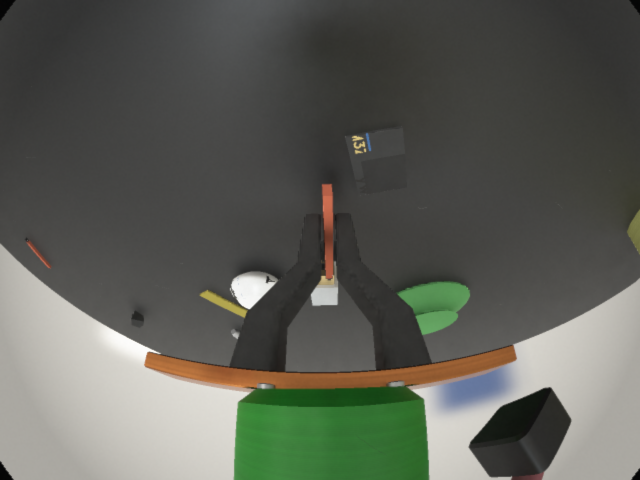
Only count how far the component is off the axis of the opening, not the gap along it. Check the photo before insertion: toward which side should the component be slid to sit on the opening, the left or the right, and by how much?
The left, 3.2 mm
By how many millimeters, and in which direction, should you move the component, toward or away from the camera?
8.0 mm away from the camera
